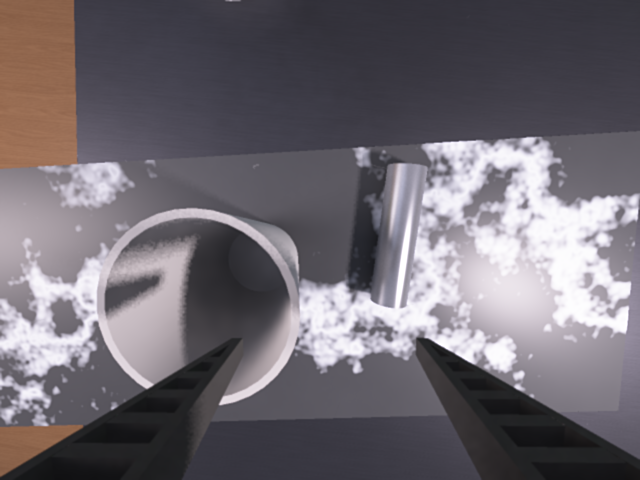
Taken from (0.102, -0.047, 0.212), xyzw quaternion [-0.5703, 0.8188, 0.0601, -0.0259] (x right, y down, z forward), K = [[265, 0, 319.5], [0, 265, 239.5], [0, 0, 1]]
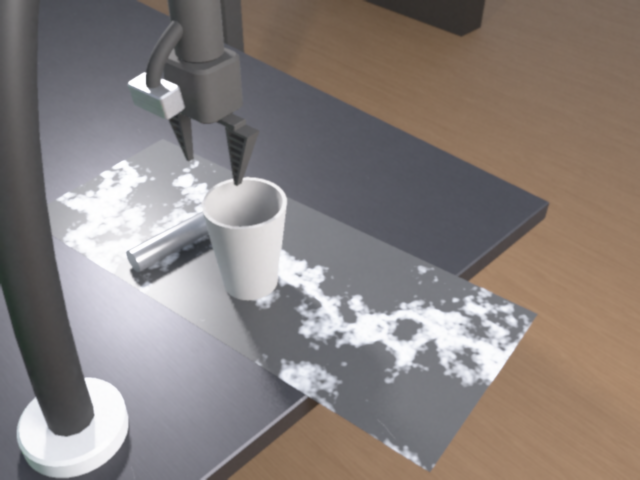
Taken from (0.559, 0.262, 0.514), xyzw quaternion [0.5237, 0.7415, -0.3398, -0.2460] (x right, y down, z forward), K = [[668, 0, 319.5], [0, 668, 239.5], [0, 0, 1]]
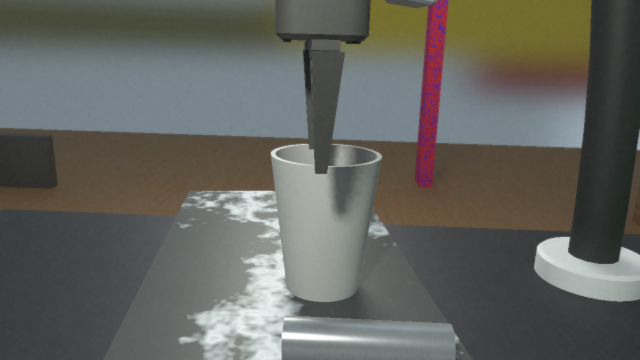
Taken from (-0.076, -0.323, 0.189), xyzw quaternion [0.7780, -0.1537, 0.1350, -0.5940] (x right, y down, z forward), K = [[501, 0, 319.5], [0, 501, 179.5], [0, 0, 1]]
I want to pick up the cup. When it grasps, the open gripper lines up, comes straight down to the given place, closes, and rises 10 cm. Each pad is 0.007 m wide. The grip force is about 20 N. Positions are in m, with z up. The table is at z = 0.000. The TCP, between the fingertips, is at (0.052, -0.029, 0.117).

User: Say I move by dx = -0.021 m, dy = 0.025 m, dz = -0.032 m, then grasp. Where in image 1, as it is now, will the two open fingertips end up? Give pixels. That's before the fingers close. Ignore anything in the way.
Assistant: (234, 365) and (361, 365)

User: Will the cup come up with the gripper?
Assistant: No
